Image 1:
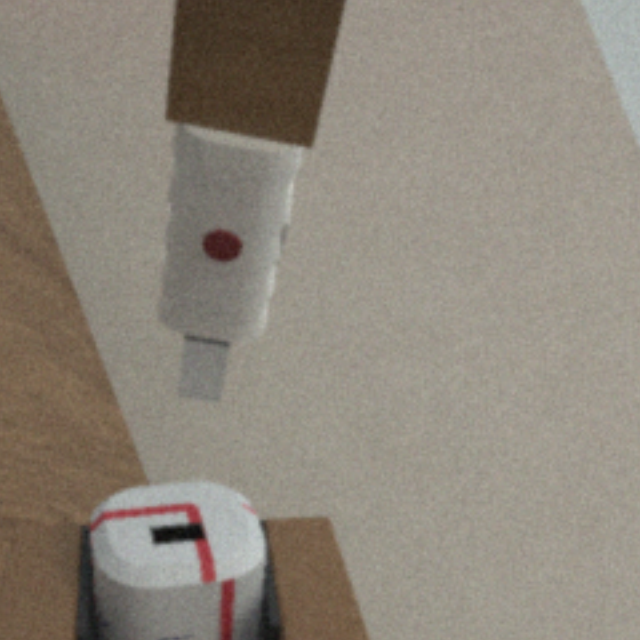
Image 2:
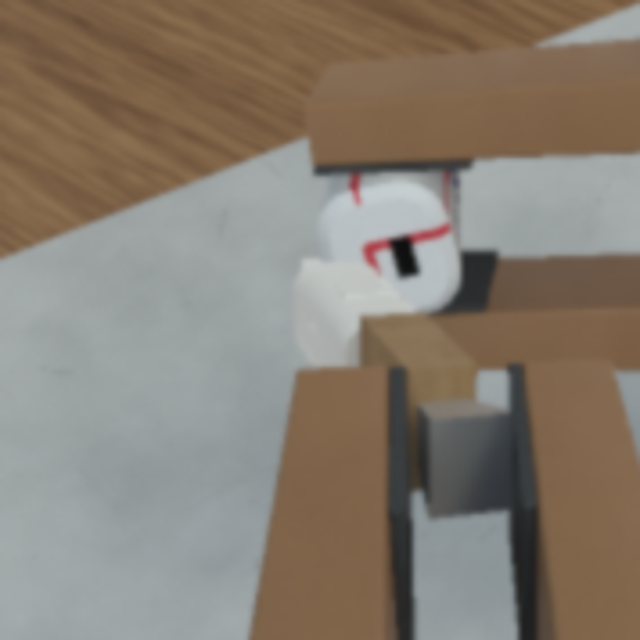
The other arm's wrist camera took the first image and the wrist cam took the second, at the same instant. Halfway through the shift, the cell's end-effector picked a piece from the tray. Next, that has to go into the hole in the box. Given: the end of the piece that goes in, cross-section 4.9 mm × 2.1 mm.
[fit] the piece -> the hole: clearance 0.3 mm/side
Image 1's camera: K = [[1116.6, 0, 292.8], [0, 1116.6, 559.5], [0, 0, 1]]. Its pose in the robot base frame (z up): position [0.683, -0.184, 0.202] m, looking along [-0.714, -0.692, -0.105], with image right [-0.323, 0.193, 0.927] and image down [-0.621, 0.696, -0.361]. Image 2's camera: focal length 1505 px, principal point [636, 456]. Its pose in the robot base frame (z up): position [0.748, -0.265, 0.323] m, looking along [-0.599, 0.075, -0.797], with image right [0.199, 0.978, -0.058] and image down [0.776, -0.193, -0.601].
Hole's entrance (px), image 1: [177, 533]
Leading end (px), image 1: [199, 394]
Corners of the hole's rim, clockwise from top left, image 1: [151, 528], [200, 523], [204, 538], [155, 543]
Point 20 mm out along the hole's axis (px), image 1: [177, 381]
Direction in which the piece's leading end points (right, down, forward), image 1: [-0.17, 0.51, 0.85]
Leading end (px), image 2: [308, 275]
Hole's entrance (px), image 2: [404, 257]
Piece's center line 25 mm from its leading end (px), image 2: [358, 332]
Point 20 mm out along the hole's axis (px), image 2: [399, 315]
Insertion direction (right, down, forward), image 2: [-0.10, -0.48, 0.87]
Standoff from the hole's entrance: 11 mm
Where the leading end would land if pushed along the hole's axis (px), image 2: [316, 244]
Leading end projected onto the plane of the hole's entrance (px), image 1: [198, 472]
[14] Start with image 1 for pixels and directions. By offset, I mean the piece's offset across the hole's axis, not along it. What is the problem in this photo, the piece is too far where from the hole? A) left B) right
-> B
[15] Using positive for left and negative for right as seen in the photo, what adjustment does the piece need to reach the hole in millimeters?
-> +2 mm
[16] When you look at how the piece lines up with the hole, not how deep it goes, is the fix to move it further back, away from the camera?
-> No
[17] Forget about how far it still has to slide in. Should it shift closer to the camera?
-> Yes
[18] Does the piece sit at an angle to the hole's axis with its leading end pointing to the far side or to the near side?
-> Far side
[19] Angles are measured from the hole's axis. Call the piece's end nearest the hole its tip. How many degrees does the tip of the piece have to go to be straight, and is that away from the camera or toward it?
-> 18.3°, toward the camera
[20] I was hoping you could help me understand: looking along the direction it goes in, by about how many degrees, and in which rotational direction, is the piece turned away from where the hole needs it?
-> 15.9° clockwise
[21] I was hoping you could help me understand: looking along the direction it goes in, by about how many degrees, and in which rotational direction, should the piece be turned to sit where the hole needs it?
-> 15.9° counterclockwise
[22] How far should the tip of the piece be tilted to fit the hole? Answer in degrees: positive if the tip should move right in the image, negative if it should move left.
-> +4.9°
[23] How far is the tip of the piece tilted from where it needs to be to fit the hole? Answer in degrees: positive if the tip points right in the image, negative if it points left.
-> -4.9°
